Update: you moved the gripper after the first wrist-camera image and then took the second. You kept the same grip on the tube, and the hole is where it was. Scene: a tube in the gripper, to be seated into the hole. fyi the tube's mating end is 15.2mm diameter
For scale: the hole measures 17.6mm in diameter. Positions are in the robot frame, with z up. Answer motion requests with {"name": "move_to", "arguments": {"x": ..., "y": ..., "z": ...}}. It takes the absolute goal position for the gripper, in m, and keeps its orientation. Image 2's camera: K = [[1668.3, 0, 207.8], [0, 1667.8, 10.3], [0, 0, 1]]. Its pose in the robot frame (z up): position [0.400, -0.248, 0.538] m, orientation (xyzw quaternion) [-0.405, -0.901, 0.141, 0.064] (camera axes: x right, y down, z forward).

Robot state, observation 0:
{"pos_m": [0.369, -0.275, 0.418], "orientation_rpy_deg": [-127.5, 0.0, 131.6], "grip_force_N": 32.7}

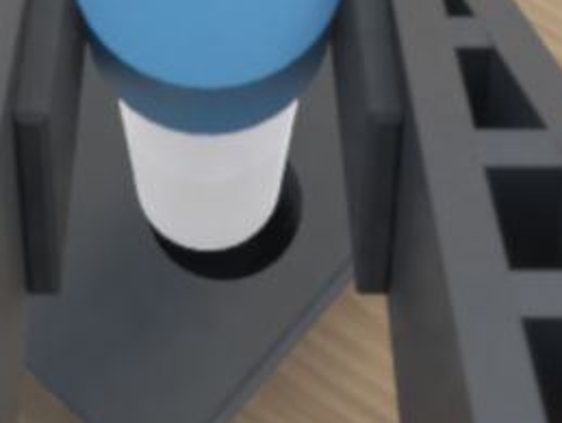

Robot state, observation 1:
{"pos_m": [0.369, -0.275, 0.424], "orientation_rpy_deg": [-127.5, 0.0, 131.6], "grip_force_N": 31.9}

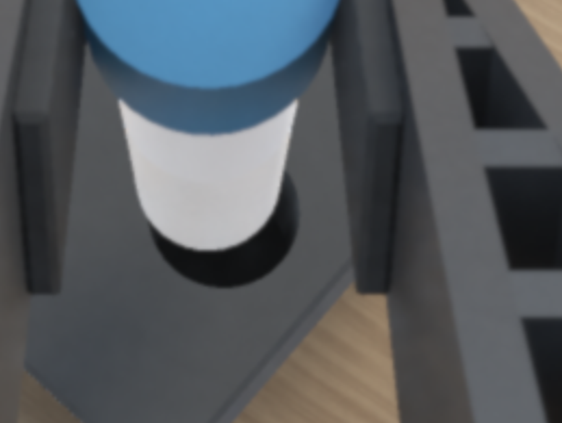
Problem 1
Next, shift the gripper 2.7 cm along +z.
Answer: {"name": "move_to", "arguments": {"x": 0.369, "y": -0.275, "z": 0.451}}

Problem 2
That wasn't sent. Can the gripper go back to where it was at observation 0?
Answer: {"name": "move_to", "arguments": {"x": 0.369, "y": -0.275, "z": 0.418}}
